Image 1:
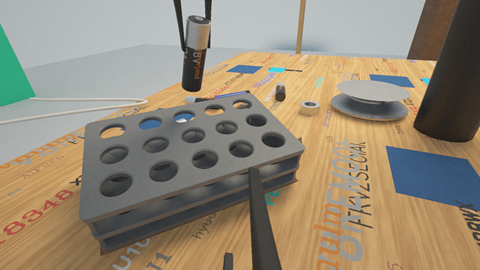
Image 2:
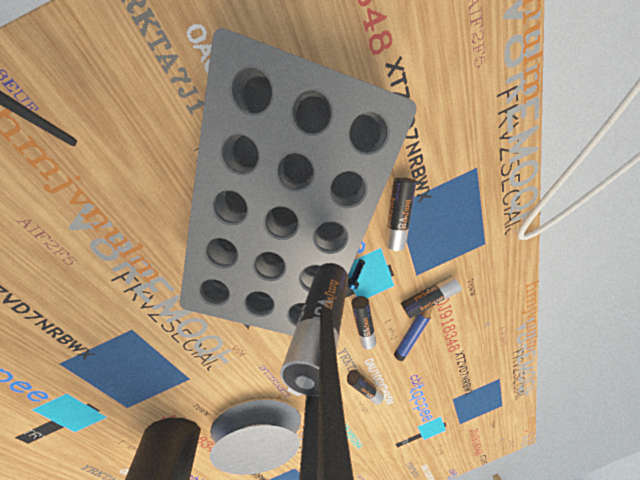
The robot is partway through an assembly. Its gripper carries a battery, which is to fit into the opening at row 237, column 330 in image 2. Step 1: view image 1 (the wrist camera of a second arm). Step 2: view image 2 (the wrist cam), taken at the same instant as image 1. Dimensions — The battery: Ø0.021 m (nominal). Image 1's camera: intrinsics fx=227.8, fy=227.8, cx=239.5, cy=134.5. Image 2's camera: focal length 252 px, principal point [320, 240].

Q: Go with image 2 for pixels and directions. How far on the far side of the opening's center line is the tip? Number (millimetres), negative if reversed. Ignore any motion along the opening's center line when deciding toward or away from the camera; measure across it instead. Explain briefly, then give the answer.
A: Image 2: tip at [331, 276], opening at [330, 237]
Image 1: tip at [191, 86], opening at [183, 115]
Let g be the gap along the axis, d the offset away from image 2's camera, and s the offset to the right in image 2
s ≈ -1.6 mm
In image 2 it looks 24.5 mm out along the axis: 0.38 g + 0.92 d + 0.01 s = 24.5
In image 1 it looks 30.2 mm out along the axis: 0.83 g + 0.31 d + 0.46 s = 30.2
Solving: g = 32.3 mm, d = 13.3 mm
Final answer: 13.3

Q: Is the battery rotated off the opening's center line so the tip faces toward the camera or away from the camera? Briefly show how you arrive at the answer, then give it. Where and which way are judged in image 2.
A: Tip at [331, 276]
50 mm back along its center line: [315, 339]
If it were straight, that would be at [336, 334]
The difference has a component of 5.1 px away from the camera
At about 1.69 px/mm, that's 5.1 / 1.69 = 3.0 mm
Its tail end leans asin(3.0 / 50) = 3° that way, so its tip points toward the camera
Final answer: toward
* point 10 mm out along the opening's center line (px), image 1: [182, 108]
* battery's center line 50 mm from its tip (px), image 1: [196, 41]
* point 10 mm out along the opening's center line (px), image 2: [331, 243]
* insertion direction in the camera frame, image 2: [0.00, -0.39, 0.92]
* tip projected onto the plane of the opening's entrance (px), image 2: [329, 253]
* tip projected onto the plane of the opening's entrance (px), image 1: [193, 111]

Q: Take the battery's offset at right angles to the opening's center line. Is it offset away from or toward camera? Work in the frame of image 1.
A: Away
